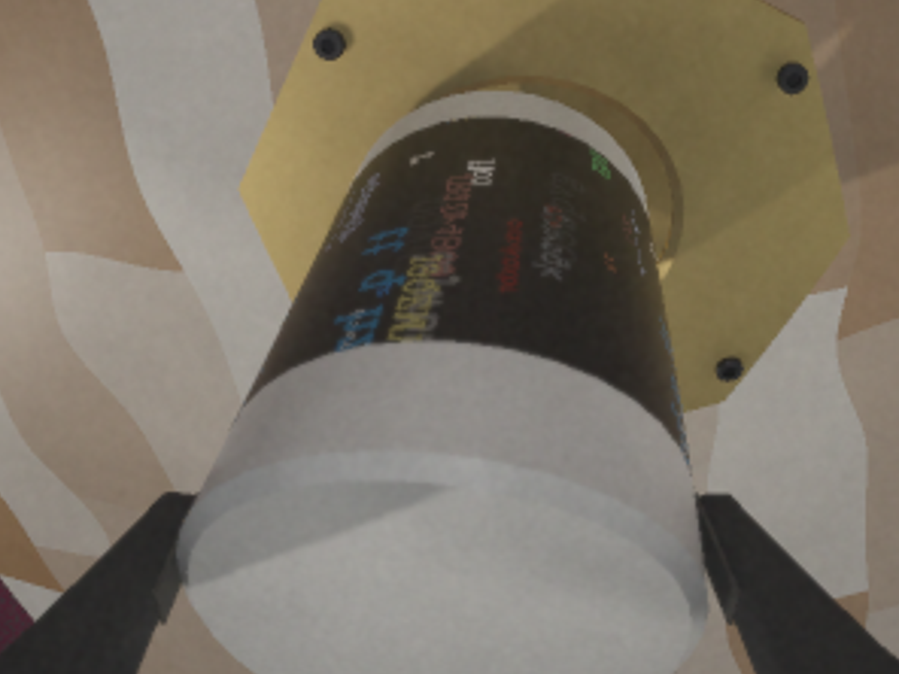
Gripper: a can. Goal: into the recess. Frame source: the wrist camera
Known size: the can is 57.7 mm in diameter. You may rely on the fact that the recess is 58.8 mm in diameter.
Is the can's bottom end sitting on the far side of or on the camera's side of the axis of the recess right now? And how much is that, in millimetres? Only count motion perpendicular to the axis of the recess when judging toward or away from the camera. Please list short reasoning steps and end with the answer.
Leading end at (497,223), recess at (525,222)
Gap along the axis ≈ 3.4 mm
Pushed straight in, it lands at (499,214)
Its miss has a component of 5.2 px towards the camera
Scale that way ≈ 4.32 px/mm
Offset = 5.2 / 4.32 = 1.2 mm
Answer: camera's side, 1.2 mm
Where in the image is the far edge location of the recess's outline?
(511,337)
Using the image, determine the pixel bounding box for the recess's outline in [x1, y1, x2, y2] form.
[380, 86, 673, 338]
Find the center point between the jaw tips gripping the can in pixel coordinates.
(446,522)
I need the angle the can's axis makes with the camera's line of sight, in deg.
30 degrees
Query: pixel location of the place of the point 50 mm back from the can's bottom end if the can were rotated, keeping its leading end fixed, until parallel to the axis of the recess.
(473,388)
